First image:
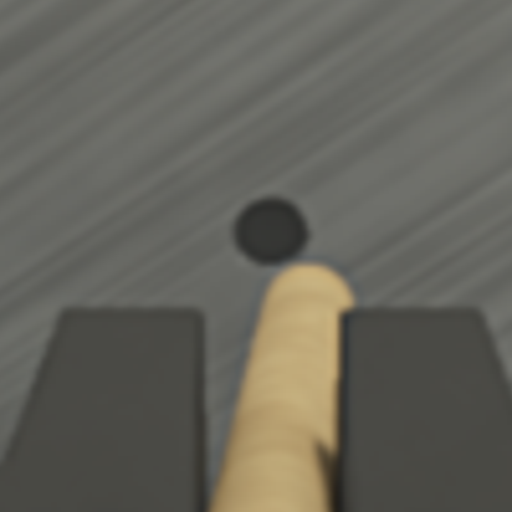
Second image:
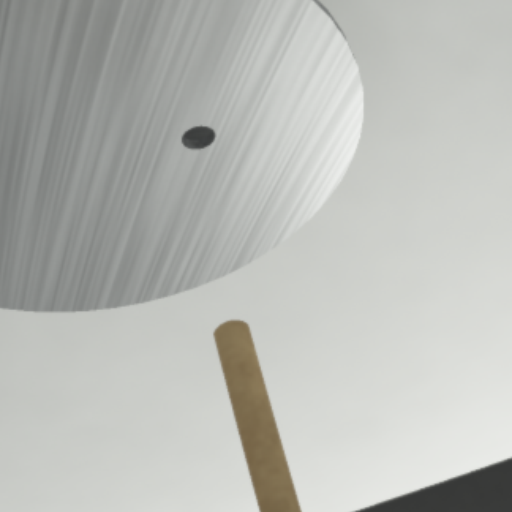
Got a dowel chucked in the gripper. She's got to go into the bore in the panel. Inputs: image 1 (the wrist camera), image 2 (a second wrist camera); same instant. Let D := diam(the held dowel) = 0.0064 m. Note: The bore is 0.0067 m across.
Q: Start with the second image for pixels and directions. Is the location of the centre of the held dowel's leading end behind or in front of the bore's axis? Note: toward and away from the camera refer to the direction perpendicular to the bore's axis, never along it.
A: behind
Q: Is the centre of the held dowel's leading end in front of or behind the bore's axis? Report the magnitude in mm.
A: behind, 3.1 mm
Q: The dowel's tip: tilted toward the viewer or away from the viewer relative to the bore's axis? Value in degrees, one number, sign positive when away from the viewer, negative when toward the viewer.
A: 1.4
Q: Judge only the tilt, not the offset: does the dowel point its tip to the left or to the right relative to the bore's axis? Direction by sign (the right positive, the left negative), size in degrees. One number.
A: -2.4
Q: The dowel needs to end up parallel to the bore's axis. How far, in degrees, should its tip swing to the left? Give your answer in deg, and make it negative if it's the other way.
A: -2.4
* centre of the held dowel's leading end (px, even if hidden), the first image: (308, 307)
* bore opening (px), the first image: (270, 234)
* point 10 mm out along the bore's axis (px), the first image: (270, 254)
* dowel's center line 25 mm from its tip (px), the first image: (294, 388)
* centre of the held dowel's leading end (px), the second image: (230, 328)
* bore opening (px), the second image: (198, 137)
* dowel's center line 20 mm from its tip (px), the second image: (258, 430)
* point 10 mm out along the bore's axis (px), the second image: (206, 176)
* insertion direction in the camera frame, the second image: [-0.25, -0.88, 0.39]
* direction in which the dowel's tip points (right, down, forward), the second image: [-0.29, -0.86, 0.41]
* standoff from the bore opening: 41.9 mm
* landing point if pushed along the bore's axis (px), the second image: (194, 149)
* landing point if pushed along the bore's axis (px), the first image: (301, 212)
